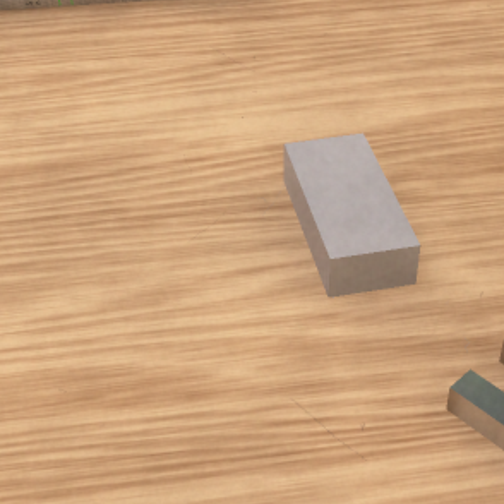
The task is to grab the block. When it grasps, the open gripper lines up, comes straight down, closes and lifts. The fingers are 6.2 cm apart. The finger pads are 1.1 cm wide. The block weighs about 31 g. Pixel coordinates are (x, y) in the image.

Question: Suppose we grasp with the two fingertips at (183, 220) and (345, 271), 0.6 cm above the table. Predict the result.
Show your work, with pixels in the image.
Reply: Way in: a finger hits the block at (353, 235).
Answer: A finger hits the block on the way in.
